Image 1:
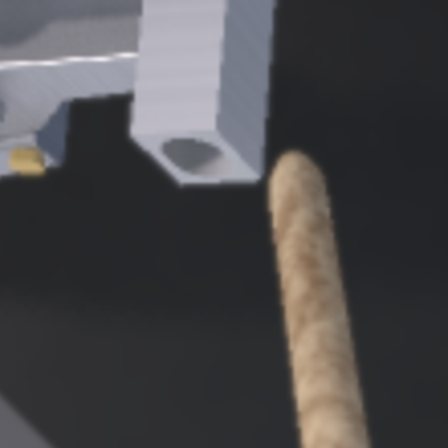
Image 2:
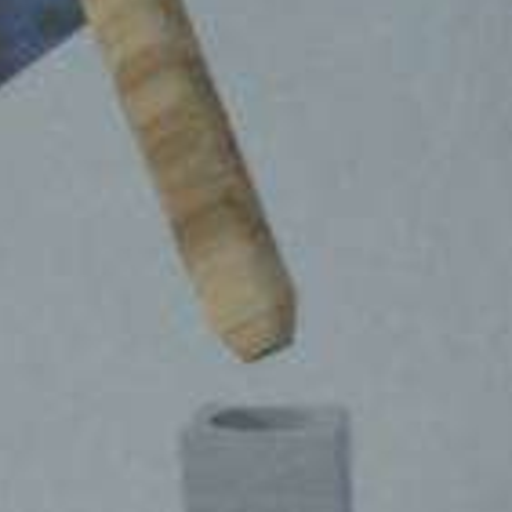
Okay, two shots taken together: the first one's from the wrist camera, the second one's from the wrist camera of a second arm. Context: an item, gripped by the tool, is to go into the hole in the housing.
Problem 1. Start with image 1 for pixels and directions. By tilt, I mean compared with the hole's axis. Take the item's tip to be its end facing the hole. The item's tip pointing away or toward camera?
away
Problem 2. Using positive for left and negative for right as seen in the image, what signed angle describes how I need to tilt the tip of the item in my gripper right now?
-7°
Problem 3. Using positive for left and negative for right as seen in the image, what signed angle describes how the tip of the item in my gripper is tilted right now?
7°
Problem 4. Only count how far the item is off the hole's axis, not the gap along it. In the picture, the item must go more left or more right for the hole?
More left
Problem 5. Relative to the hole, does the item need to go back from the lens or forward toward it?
Back from the lens, 6.3 mm.
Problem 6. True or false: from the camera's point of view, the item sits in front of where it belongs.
True
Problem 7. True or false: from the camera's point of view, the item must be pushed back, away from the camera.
True
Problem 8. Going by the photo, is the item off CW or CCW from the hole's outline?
It's off 18° CW.
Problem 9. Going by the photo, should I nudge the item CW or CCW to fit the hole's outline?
Nudge it 18° CCW.
